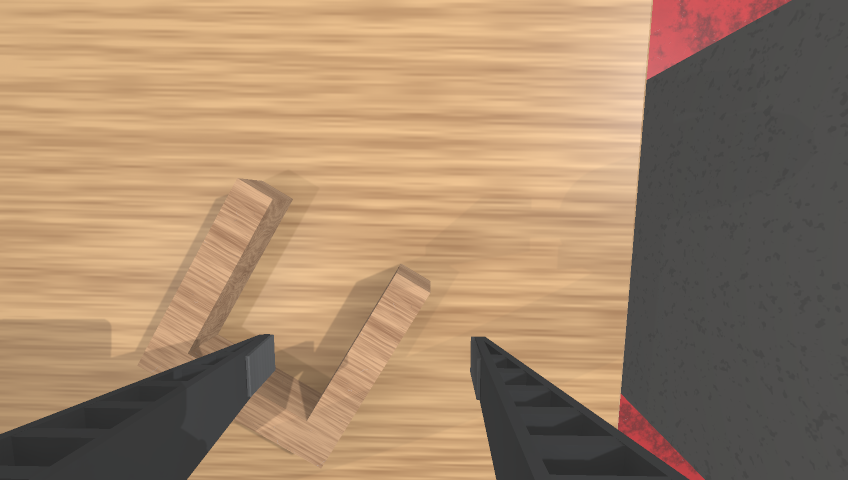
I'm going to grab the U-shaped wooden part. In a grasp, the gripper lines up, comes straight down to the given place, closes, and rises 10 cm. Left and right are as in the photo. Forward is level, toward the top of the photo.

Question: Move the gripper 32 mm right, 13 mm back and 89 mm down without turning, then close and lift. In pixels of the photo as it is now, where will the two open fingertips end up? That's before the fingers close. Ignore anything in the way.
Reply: (384, 313) and (504, 314)

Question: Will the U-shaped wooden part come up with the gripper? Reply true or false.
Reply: false

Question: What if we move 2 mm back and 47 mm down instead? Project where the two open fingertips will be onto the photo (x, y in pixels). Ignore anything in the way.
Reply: (313, 317) and (460, 318)

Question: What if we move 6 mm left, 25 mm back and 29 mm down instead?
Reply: (289, 376) and (449, 378)

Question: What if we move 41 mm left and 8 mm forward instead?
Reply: (169, 332) and (363, 334)

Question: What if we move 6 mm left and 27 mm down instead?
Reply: (287, 328) and (451, 329)

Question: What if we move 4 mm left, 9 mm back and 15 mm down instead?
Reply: (282, 356) and (457, 358)

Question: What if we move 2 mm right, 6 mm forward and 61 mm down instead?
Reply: (324, 296) and (461, 297)
